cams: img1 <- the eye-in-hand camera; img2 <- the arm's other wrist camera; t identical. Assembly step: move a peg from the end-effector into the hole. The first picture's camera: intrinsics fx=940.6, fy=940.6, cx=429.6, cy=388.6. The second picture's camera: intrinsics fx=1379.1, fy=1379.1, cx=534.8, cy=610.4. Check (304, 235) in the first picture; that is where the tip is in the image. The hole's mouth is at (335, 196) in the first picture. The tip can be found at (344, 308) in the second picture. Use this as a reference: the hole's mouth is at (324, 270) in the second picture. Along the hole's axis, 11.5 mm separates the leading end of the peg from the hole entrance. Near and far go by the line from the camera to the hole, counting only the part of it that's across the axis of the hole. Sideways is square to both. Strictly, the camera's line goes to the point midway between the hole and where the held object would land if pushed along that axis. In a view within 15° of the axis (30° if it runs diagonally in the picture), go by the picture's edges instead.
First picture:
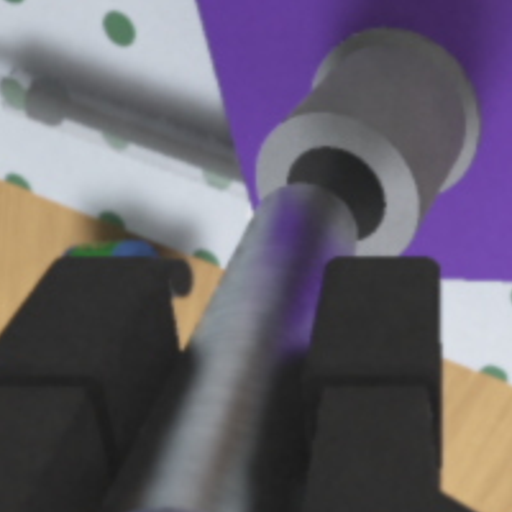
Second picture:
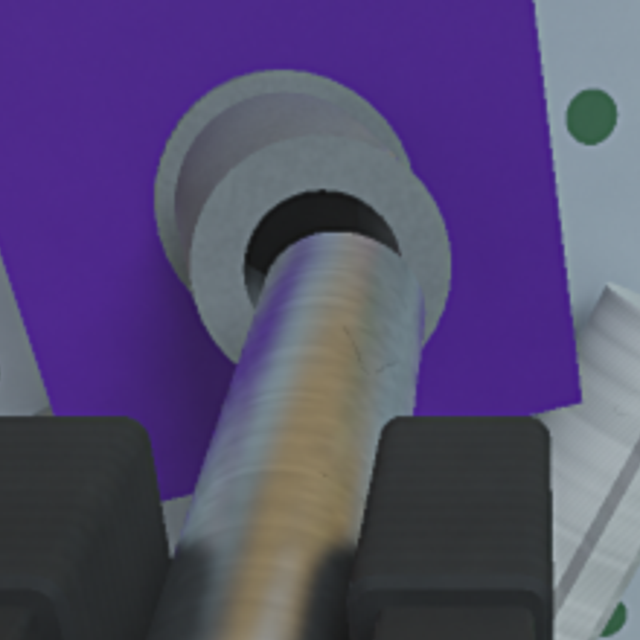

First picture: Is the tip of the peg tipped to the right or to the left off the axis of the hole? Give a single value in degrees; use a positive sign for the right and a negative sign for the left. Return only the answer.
-6
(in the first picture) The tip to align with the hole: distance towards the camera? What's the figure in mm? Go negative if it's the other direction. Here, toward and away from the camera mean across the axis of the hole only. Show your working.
The first picture: tip at (304, 235), hole at (335, 196)
The second picture: tip at (344, 308), hole at (324, 270)
Let g be the gap along the axis, d the offset away from the first picture's camera, and s the offset to the right in the first picture
s ≈ -0.2 mm
In the first picture it looks 6.4 mm out along the axis: 0.57 g + 0.82 d = 6.4
In the second picture it looks -0.1 mm across the axis (right is positive): 0.87 d - 0.49 s = -0.1
Solving: g = 11.6 mm, d = -0.2 mm
Final answer: -0.2
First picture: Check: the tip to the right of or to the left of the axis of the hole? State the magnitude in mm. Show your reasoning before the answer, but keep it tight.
Tip at (304, 235), hole at (335, 196)
Gap along the axis ≈ 11.5 mm
Pushed straight in, it lands at (335, 194)
Its miss has a component of 1.3 px to the left
Scale that way ≈ 7.48 px/mm
Offset = 1.3 / 7.48 = 0.2 mm
Final answer: Left, 0.2 mm
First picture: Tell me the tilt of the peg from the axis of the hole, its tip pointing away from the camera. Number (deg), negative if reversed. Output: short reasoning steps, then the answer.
If it were straight, the peg would be seen about 38° from end-on
It's seen about 21° from end-on
Its back end leans 38 - 21 = 17° nearer to the camera, so its tip points further from the camera
Final answer: 17
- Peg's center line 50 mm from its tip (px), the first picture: (231, 445)
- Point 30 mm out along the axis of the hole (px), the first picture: (243, 318)
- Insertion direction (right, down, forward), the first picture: [0.27, -0.61, 0.74]
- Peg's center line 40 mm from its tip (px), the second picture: (274, 612)
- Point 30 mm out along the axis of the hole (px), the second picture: (383, 375)
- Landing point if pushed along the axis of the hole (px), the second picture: (324, 273)
